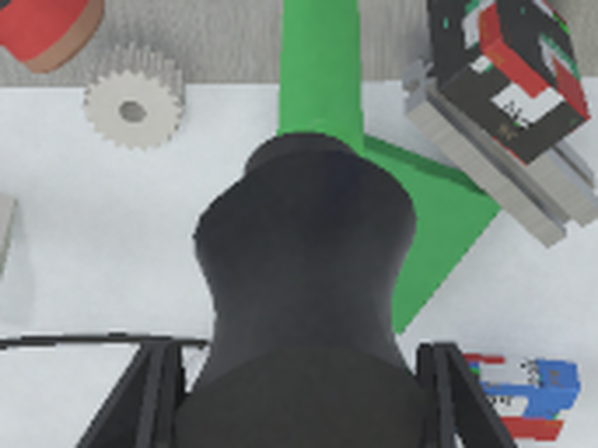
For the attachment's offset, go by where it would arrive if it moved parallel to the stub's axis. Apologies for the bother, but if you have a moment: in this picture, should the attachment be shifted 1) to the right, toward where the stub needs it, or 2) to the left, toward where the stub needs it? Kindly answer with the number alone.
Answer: 1
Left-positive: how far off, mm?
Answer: 2 mm
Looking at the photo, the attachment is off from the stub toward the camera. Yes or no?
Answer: Yes
